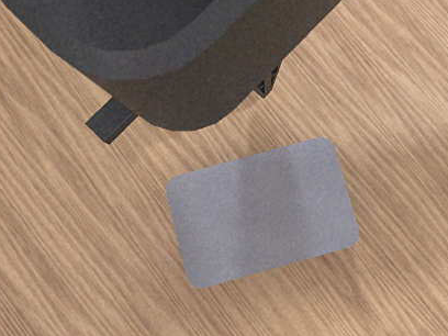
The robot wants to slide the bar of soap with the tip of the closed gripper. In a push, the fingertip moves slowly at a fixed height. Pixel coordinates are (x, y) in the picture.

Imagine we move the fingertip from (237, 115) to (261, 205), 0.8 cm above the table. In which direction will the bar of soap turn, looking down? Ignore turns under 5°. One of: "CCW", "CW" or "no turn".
no turn
